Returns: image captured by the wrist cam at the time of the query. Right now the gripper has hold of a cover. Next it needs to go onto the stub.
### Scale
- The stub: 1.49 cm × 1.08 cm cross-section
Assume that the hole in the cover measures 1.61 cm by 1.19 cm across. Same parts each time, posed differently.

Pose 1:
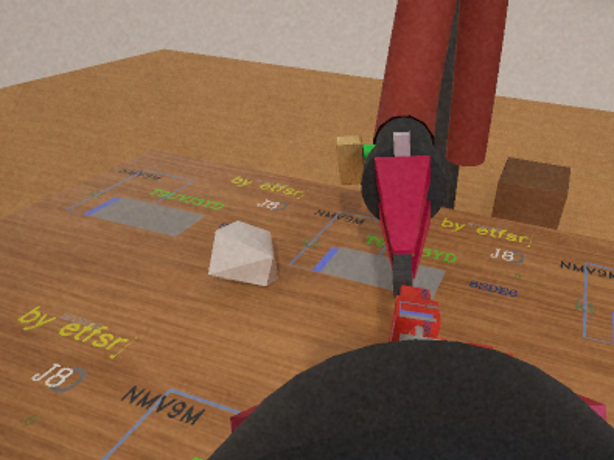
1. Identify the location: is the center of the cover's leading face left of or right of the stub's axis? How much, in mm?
right, 5 mm
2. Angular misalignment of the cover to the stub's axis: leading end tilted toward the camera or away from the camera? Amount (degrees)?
away, 10°
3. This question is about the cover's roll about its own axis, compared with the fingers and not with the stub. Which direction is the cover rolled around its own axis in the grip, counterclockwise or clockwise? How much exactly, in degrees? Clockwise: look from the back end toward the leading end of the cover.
clockwise, 13°
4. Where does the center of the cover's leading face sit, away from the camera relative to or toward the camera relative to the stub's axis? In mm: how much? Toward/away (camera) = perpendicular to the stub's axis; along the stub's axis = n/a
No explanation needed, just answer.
away, 2 mm

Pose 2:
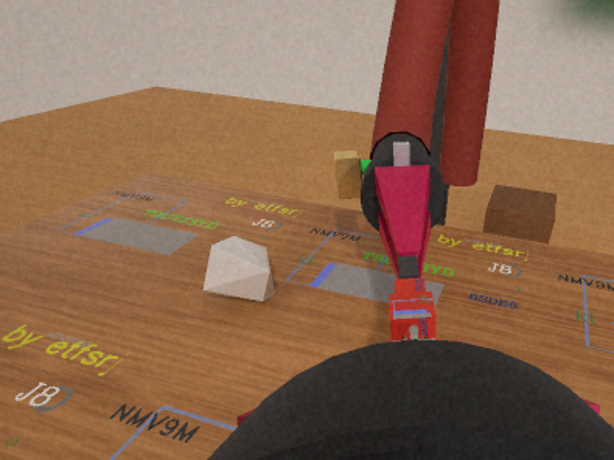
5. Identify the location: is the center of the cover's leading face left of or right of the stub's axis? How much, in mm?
0 mm
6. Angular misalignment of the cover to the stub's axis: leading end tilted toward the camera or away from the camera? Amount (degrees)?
0°
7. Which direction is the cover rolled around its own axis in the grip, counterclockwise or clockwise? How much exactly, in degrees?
0°
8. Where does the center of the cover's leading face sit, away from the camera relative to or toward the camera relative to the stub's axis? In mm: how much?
0 mm

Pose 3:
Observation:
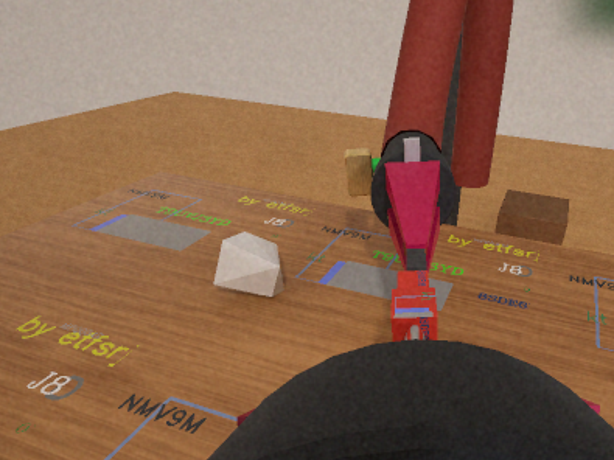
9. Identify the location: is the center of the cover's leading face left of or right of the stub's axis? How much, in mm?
left, 2 mm
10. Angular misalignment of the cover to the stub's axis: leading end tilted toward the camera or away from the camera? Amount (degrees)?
toward, 7°
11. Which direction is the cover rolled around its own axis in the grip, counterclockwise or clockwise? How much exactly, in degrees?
0°
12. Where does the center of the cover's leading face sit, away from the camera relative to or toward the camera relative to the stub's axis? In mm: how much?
toward, 1 mm

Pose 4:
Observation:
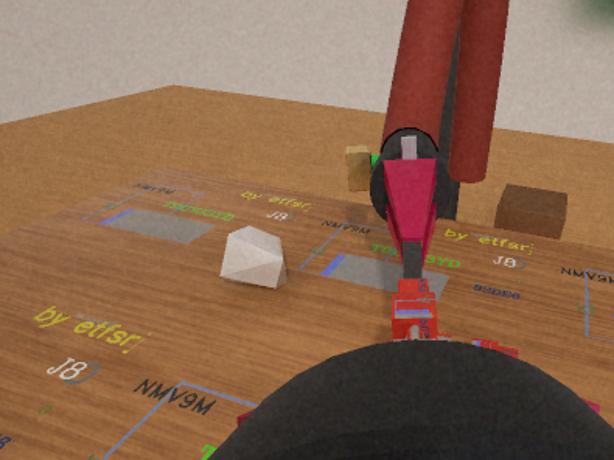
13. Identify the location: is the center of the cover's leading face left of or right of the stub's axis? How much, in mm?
0 mm
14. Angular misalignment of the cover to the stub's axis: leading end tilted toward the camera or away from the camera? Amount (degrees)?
0°
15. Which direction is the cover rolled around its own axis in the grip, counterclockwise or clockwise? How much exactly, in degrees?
0°
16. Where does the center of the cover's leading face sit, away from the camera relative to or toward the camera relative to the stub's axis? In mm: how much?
0 mm

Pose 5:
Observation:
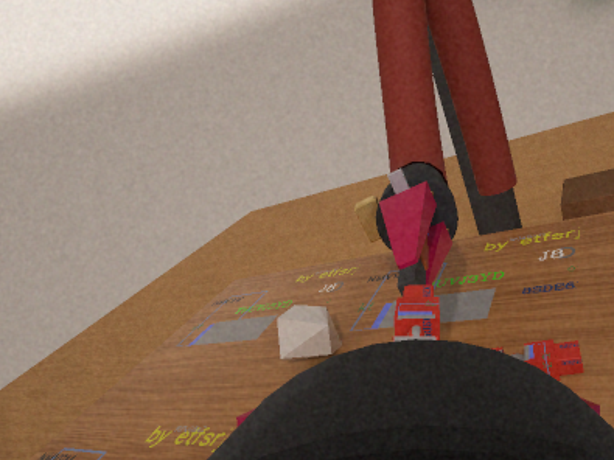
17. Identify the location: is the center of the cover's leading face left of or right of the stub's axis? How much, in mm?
right, 4 mm
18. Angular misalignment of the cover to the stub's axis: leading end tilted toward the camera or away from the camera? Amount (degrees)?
toward, 1°
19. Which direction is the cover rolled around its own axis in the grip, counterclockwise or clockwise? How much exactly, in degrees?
0°
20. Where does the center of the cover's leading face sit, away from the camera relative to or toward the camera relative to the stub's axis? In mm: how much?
toward, 2 mm

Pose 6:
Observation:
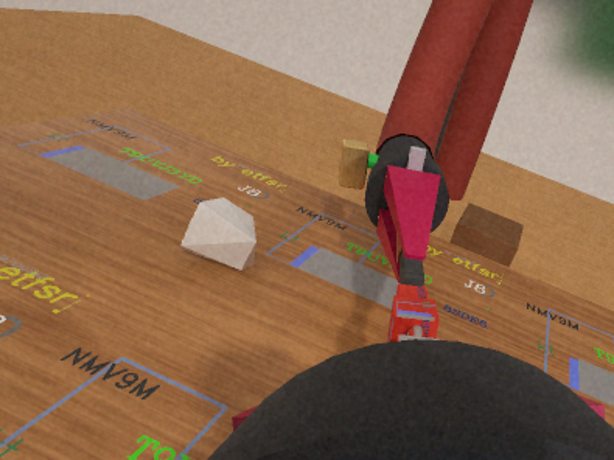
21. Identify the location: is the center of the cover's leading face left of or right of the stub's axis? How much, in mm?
left, 2 mm
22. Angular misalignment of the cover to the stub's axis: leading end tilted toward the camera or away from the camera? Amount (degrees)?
away, 5°
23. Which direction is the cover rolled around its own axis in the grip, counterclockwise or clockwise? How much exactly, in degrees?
clockwise, 11°
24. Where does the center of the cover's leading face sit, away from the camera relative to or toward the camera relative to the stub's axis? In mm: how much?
toward, 1 mm

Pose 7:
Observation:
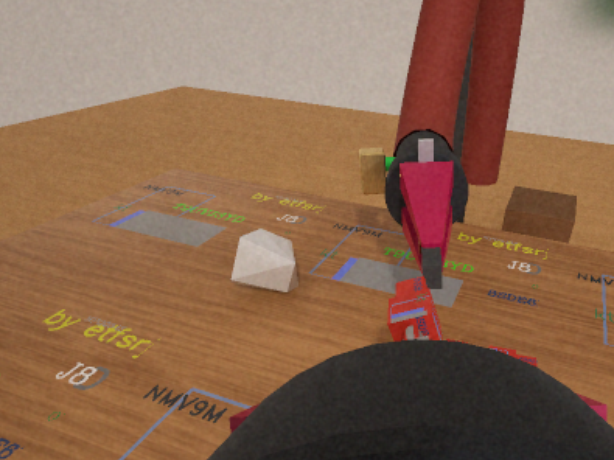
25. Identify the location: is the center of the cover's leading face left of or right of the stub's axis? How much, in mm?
left, 10 mm
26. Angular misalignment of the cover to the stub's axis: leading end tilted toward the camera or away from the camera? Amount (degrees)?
0°
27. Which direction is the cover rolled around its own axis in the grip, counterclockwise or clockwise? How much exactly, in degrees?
counterclockwise, 14°
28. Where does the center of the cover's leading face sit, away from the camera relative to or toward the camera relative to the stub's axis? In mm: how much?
0 mm

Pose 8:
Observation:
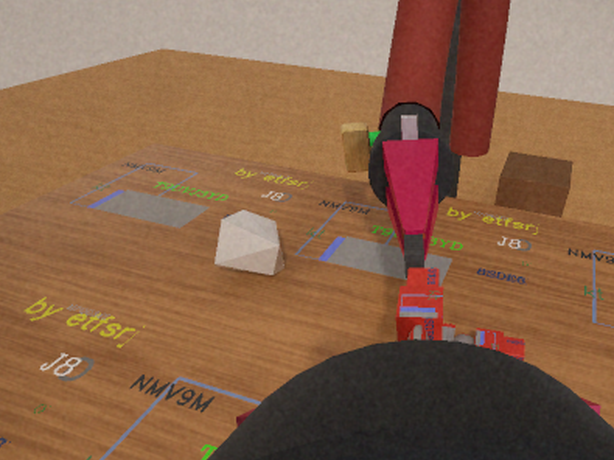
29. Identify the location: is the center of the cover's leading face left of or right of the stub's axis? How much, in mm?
right, 4 mm
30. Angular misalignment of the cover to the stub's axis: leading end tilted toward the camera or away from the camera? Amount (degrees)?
toward, 4°
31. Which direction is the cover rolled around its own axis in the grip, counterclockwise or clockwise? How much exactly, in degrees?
0°
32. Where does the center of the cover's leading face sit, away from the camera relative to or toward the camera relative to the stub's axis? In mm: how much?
0 mm
